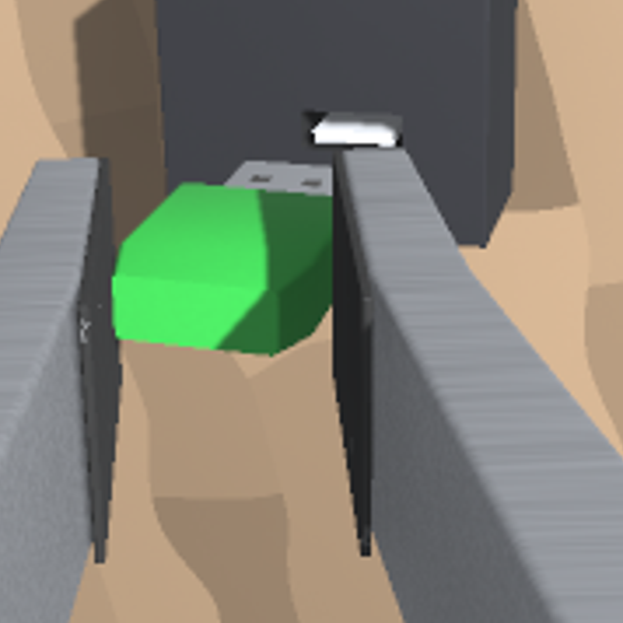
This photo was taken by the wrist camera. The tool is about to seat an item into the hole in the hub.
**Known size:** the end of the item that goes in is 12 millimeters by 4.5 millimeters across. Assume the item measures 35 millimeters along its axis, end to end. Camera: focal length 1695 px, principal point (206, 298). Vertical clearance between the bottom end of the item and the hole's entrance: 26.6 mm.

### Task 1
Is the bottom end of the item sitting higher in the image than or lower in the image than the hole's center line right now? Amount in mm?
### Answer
2.8 mm higher

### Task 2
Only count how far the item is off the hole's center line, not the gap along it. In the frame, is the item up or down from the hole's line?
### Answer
It's up from the line in the frame.

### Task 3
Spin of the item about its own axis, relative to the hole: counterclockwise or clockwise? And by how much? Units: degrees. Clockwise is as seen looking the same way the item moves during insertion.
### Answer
1.5° clockwise
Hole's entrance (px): (351, 132)
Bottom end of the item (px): (301, 184)
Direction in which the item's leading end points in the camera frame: [0.31, -0.38, 0.87]
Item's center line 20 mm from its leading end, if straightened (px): (244, 254)
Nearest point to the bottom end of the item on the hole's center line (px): (291, 208)
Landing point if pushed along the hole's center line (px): (360, 110)
